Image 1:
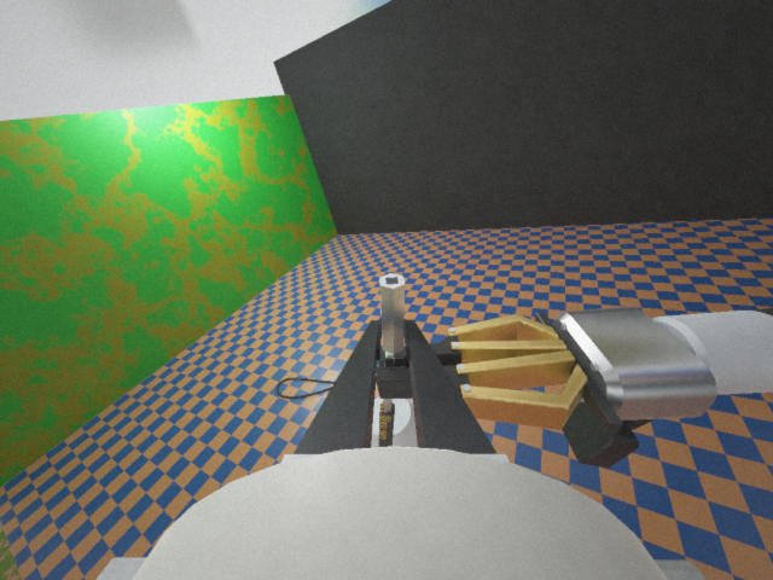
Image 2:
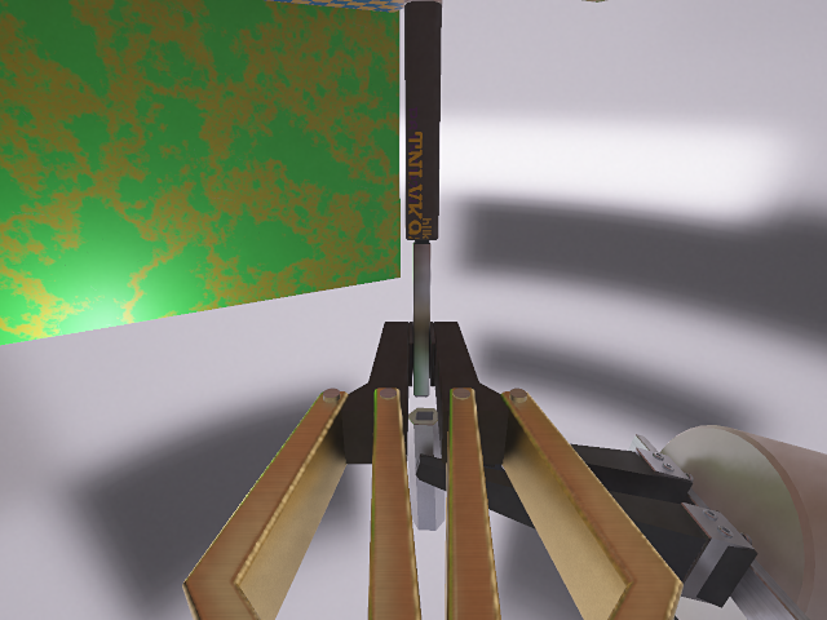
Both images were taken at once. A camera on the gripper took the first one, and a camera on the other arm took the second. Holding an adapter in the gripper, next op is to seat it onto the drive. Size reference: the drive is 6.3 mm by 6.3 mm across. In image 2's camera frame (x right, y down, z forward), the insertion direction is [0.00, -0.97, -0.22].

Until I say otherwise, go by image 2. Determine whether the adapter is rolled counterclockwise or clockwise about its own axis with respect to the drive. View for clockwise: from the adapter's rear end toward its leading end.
Counterclockwise
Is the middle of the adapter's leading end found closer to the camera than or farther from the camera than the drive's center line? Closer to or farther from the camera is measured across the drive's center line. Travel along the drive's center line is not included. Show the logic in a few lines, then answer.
Image 2: leading end at (424, 415), drive at (421, 395)
Image 1: leading end at (392, 345), drive at (390, 353)
Let g be the gap along the axis, d the offset away from image 2's camera, and s the offset to the right in image 2
s ≈ 1.3 mm
In image 2 it looks 7.9 mm out along the axis: 0.91 g - 0.42 d = 7.9
In image 1 it looks 1.4 mm across the axis (right is positive): -1.0 d + 0.04 s = 1.4
Solving: g = 8.1 mm, d = -1.3 mm
So: Closer
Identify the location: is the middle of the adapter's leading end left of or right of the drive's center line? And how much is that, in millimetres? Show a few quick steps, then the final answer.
Leading end at (424, 415), drive at (421, 395)
Gap along the axis ≈ 8.1 mm
Pushed straight on, it lands at (424, 396)
Its miss has a component of 3.4 px right
Scale that way ≈ 2.56 px/mm
Offset = 3.4 / 2.56 = 1.3 mm
So: Right, 1.3 mm
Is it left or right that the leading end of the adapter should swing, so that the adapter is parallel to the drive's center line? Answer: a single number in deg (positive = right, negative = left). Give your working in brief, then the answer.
Leading end at (424, 415)
30 mm back along its center line: (426, 480)
If it were straight, that would be at (424, 482)
The difference has a component of 2.8 px right
At about 2.42 px/mm, that's 2.8 / 2.42 = 1.2 mm
Its rear end leans asin(1.2 / 30) = 2° that way, so its leading end points left
So: 2
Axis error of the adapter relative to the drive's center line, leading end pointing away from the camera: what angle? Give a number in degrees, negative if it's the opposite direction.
-3
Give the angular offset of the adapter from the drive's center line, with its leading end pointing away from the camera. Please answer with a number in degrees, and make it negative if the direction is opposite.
-3
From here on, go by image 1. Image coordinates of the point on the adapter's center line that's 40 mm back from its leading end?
(392, 295)
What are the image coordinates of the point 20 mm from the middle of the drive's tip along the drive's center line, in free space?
(391, 330)
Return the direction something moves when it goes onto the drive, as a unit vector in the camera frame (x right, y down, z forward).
[-0.03, 0.83, 0.55]
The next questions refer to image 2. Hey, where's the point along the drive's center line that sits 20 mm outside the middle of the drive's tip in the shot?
(420, 441)
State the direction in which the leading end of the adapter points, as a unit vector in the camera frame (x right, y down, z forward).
[-0.04, -0.96, -0.27]
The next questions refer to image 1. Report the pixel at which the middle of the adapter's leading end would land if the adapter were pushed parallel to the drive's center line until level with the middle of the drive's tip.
(392, 354)
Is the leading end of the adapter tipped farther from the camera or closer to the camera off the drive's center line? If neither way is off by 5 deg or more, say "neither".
neither
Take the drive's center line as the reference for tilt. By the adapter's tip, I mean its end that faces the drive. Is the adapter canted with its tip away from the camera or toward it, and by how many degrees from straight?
Tip away from the camera, 2°
